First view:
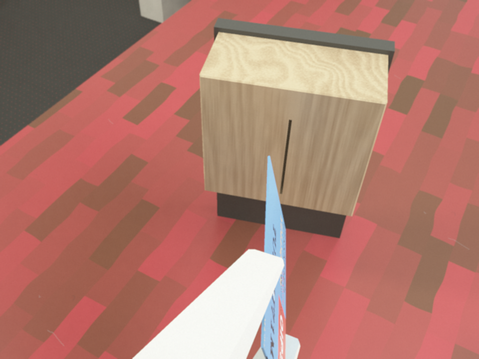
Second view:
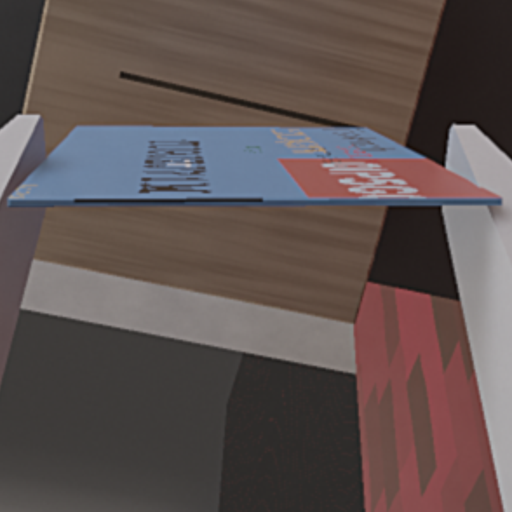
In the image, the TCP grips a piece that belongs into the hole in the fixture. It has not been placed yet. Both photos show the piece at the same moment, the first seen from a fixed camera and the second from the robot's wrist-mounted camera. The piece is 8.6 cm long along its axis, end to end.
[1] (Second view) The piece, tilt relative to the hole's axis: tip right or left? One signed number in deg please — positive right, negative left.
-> -2
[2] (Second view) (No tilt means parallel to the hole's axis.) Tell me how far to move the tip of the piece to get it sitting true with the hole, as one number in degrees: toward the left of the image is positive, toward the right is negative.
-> -2°
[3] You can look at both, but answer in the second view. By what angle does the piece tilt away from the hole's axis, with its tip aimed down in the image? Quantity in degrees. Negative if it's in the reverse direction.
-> 8
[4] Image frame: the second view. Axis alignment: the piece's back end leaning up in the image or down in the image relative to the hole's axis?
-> up
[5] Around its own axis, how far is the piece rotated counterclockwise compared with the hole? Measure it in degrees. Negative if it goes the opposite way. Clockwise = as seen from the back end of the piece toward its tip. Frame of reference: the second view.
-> 12
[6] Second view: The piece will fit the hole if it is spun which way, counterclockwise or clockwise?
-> clockwise
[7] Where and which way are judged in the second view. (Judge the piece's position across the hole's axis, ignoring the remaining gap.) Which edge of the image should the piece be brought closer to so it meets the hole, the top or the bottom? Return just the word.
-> bottom
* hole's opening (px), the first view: [285, 159]
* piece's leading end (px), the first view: [277, 195]
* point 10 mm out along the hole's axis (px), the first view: [282, 173]
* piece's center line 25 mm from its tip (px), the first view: [276, 239]
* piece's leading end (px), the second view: [224, 129]
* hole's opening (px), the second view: [245, 103]
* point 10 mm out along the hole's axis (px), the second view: [247, 113]
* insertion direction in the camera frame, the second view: [-0.10, -0.22, 0.97]
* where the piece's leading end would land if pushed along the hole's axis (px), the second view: [223, 97]
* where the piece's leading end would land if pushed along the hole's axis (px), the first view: [286, 152]
